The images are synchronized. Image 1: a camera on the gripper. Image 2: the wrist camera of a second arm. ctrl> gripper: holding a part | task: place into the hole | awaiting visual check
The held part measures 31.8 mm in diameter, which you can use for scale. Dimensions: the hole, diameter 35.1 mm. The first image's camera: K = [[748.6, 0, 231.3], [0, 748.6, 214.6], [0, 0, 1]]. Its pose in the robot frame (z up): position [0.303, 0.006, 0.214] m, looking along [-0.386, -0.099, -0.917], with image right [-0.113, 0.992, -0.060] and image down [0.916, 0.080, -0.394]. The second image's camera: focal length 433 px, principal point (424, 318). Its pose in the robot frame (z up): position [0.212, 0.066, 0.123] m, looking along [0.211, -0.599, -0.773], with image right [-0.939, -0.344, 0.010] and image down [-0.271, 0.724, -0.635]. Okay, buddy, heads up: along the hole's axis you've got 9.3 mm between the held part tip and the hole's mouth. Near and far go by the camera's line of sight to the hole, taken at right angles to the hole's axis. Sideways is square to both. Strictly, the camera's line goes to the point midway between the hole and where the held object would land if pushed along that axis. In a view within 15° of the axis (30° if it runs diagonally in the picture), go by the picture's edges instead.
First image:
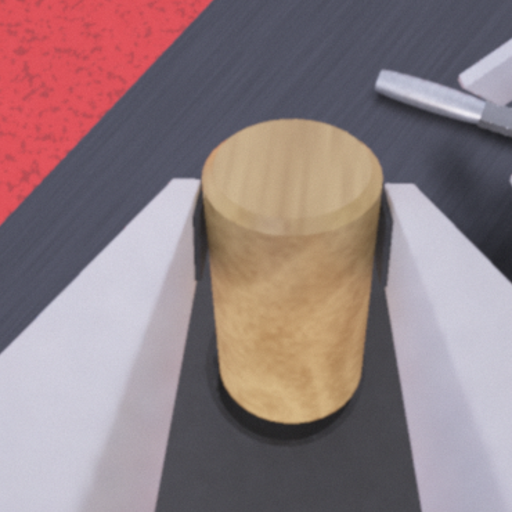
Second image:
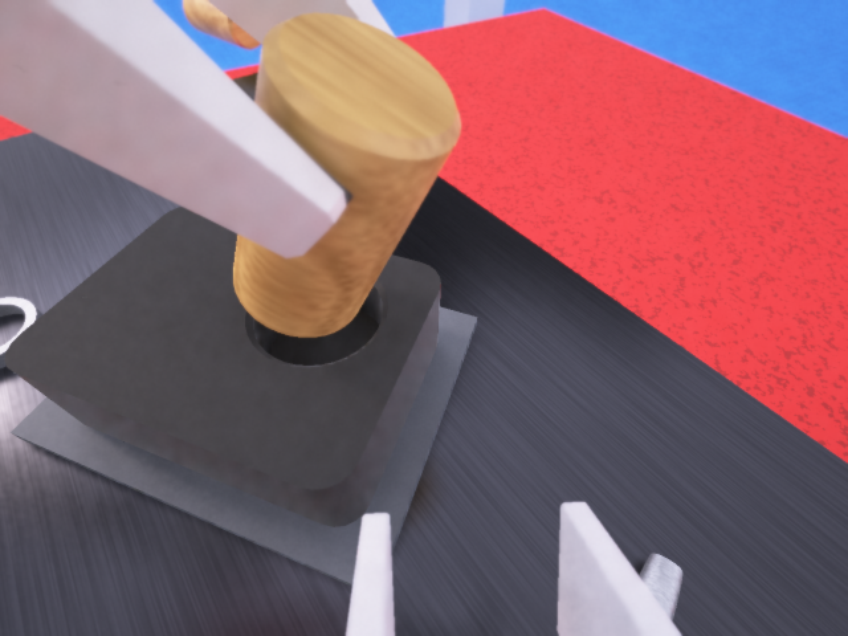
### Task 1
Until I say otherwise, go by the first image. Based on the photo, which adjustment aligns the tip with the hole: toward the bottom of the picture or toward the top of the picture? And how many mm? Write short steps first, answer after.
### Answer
Tip at (290, 366), hole at (284, 364)
Gap along the axis ≈ 9.3 mm
Pushed straight in, it lands at (289, 374)
Its miss has a component of 10.5 px toward the bottom of the picture
Scale that way ≈ 4.18 px/mm
Offset = 10.5 / 4.18 = 2.5 mm
Final answer: up, 2.5 mm
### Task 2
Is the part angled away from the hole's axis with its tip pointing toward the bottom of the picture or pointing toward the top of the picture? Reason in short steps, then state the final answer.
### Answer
Tip at (290, 366)
50 mm back along its center line: (291, 200)
If it were straight, that would be at (293, 303)
The difference has a component of 111.7 px toward the top of the picture
At about 5.37 px/mm, that's 111.7 / 5.37 = 20.8 mm
Its rear end leans asin(20.8 / 50) = 25° that way, so its tip points toward the bottom of the picture
Final answer: down
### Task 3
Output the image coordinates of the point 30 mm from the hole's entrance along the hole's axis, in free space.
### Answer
(285, 333)
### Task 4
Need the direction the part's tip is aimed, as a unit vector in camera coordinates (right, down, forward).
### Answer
[0.05, 0.74, 0.67]
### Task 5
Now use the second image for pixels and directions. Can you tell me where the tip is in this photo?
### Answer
(300, 285)
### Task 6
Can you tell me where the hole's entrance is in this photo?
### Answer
(317, 308)
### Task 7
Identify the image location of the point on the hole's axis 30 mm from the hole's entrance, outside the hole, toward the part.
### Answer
(293, 218)
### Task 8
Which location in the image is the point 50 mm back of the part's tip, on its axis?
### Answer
(358, 119)
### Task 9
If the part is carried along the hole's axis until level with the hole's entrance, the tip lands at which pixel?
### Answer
(307, 309)
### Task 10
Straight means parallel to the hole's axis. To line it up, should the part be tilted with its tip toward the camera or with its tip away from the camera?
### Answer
Tilt it 15° with its tip toward the camera.
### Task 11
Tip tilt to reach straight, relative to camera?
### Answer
15° toward the camera.
